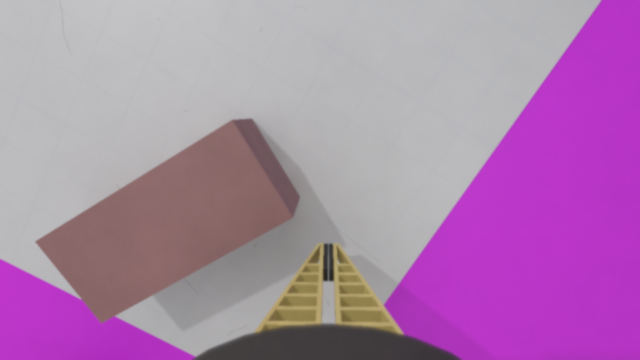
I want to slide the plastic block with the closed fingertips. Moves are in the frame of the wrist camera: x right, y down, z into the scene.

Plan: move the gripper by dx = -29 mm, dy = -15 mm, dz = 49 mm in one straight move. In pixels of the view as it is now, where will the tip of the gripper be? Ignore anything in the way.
(281, 209)

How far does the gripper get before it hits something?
About 21 mm

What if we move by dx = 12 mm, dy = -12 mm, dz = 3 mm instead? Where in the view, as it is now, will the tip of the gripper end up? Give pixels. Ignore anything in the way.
(351, 223)

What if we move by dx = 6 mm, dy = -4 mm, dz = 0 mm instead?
(339, 241)

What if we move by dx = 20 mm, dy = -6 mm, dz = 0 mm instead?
(370, 237)
